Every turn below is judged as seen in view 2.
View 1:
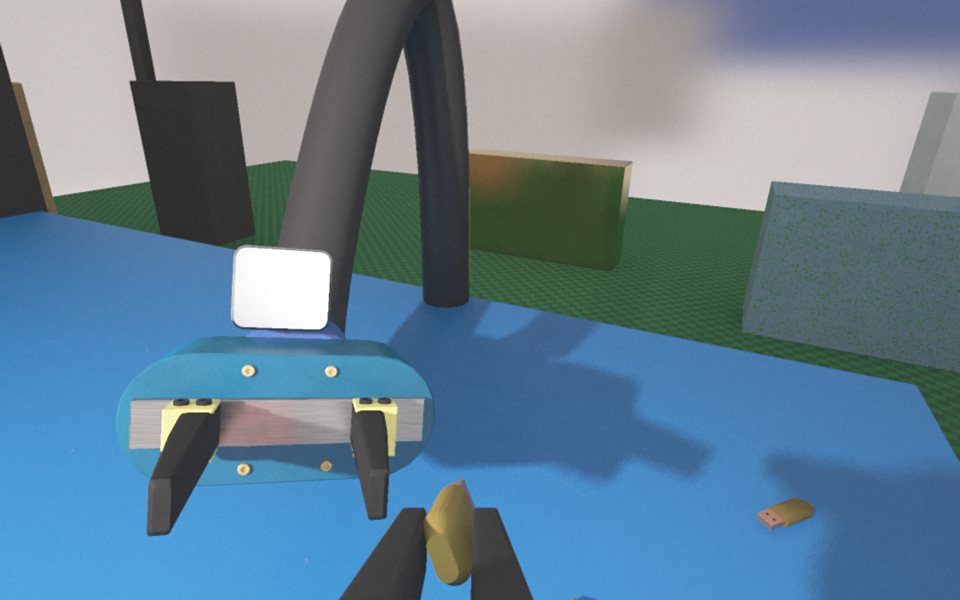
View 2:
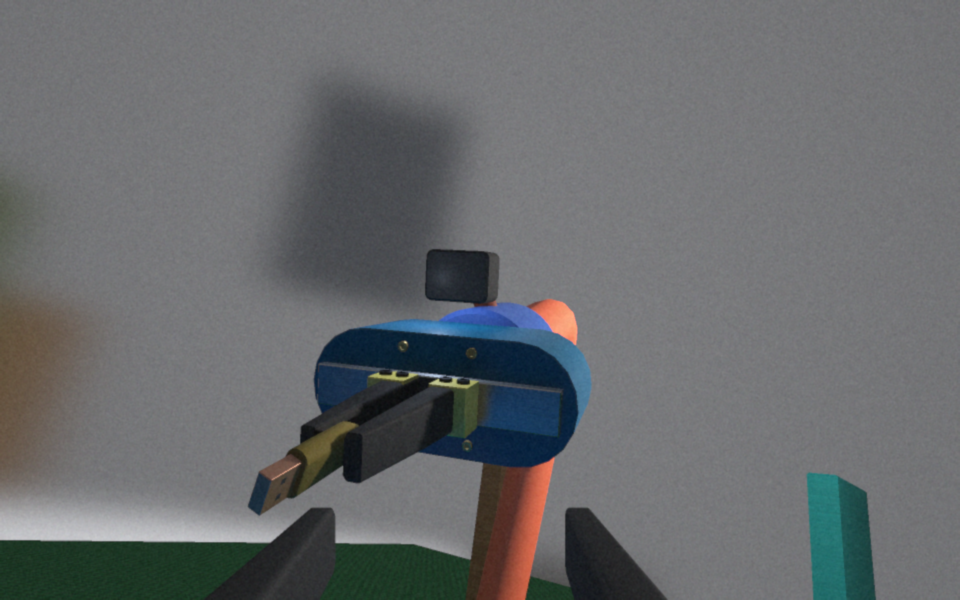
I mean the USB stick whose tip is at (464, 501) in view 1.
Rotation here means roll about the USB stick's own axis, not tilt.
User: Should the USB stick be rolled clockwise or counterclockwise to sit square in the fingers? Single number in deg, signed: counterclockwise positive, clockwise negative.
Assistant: 22
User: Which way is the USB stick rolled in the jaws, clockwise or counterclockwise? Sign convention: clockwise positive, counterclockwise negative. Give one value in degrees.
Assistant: 22
